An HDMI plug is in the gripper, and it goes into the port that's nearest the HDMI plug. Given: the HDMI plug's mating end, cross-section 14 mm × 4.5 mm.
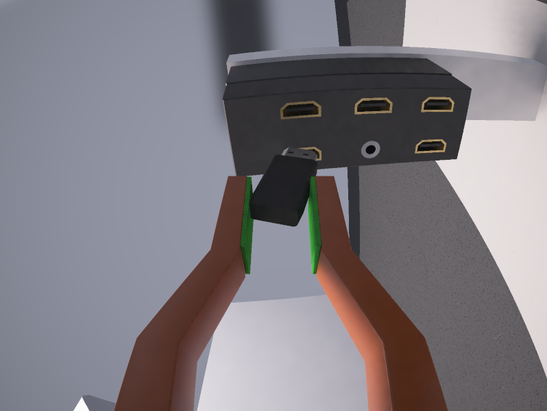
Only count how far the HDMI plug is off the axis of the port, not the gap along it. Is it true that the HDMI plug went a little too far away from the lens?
No

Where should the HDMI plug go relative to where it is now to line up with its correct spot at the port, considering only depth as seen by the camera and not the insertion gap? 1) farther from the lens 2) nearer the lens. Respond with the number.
1

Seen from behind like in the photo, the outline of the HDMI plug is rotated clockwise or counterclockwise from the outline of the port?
clockwise

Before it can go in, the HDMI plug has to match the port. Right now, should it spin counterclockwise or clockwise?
counterclockwise

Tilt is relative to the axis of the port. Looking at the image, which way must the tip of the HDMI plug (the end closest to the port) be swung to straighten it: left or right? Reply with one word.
left

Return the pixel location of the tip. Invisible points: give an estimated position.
[300, 153]

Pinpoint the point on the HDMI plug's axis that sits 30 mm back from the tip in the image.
[281, 196]

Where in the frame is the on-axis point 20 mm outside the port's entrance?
[308, 180]

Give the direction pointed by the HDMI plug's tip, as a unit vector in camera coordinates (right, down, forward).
[0.27, -0.61, 0.75]

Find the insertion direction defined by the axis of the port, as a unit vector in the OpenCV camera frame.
[-0.06, -0.62, 0.78]

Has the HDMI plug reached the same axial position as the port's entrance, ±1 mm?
No

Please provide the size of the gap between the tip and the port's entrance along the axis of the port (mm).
6 mm

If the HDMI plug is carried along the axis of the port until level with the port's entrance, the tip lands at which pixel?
[299, 146]

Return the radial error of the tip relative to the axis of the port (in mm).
5 mm
